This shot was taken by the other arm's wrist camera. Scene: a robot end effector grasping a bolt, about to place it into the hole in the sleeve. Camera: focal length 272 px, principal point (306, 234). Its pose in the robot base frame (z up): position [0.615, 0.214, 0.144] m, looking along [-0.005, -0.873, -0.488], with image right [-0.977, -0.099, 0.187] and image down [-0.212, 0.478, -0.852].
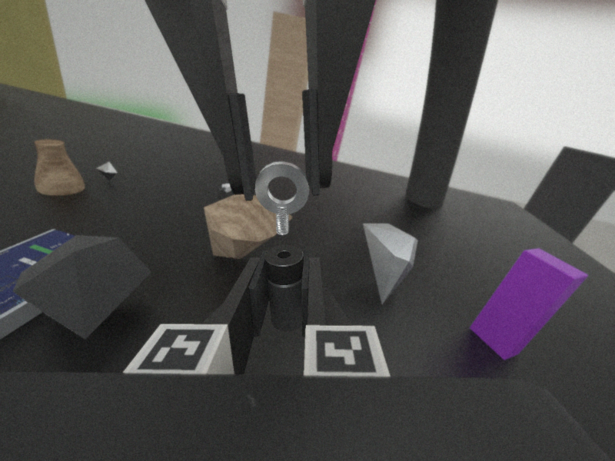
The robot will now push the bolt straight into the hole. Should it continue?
Not yet. Swing the bolt's tail end 3.1° to the left and 3.5° further from the camera, pivoting on its tip. Move the bolt 4.2 mm nearer to the camera. Then guide it straight in.
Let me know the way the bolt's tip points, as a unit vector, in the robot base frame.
[-0.14, -0.06, -0.99]
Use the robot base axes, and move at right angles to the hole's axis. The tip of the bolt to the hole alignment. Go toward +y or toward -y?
+y
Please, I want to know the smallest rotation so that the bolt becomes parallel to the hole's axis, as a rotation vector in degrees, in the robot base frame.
[3, 4, -1]
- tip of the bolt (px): (282, 231)
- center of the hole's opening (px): (284, 254)
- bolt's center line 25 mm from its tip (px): (282, 171)
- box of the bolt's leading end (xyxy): [276, 228, 288, 235]
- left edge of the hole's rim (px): (277, 254)
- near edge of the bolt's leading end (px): (282, 235)
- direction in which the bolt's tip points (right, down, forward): [-0.05, 0.84, 0.53]
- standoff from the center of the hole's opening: 8.1 mm
